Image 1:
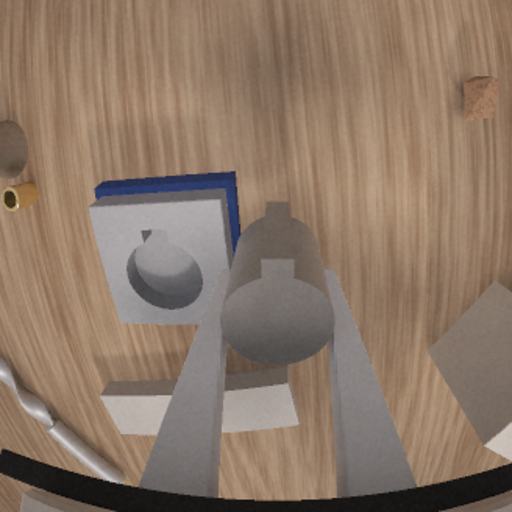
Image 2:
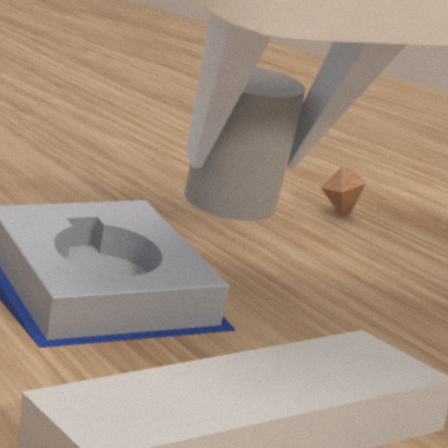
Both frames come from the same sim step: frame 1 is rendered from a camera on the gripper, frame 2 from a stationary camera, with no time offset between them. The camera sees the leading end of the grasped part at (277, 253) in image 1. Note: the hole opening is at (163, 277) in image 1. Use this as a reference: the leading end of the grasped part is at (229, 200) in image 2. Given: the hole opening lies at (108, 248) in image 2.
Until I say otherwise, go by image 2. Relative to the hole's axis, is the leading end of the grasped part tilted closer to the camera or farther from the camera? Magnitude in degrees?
0°
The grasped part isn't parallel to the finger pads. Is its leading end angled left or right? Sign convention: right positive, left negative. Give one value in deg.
0
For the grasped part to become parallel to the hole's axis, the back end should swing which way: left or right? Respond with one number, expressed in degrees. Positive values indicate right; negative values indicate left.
0
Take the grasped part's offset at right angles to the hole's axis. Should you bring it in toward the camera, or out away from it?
In toward the camera
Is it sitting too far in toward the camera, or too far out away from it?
Too far out away from it
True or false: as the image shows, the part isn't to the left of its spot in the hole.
True
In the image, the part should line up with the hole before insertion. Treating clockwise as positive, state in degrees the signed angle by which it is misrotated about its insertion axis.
+4°
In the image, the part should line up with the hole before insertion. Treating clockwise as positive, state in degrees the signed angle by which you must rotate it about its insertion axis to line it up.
-4°
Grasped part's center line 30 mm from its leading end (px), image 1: (277, 311)
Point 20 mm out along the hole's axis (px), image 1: (146, 309)
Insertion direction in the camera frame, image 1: [0.00, -0.31, 0.95]
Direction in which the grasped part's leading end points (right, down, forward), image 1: [0.00, -0.31, 0.95]
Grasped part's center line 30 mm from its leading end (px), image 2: (252, 98)
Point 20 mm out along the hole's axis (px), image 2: (120, 178)
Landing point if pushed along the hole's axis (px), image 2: (224, 222)
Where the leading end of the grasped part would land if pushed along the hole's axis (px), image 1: (277, 243)
